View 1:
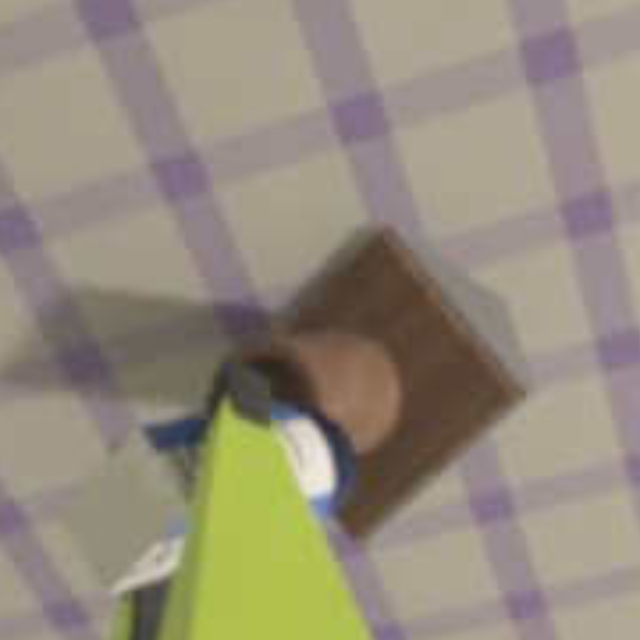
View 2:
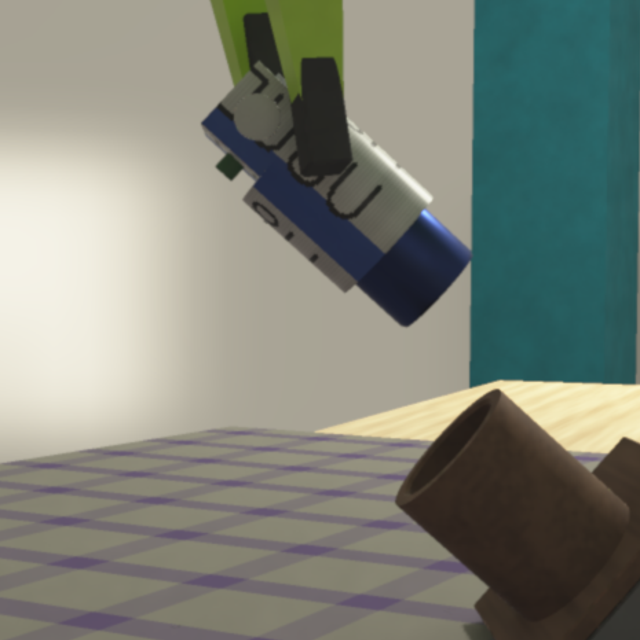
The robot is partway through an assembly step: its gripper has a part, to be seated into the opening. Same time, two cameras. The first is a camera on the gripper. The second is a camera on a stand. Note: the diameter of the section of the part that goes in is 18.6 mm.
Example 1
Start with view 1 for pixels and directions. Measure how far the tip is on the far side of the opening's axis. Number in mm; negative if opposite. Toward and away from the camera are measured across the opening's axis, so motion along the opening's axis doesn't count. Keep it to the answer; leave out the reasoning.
-20.4
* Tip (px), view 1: [312, 462]
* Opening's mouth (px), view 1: [263, 406]
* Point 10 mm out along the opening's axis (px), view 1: [233, 412]
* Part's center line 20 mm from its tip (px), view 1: [245, 479]
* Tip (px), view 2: [439, 291]
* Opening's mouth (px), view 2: [447, 446]
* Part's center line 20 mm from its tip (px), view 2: [356, 215]
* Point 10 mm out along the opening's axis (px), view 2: [404, 407]
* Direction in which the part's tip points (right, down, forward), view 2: [0.73, 0.67, 0.12]
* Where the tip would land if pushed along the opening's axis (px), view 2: [510, 356]
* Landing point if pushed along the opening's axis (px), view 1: [365, 448]
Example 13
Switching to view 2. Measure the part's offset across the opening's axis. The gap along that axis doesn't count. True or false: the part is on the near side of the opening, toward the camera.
False
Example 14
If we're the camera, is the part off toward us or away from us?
away from us
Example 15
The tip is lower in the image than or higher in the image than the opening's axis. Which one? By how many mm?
19.2 mm higher
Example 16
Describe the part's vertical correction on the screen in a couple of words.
Move it down
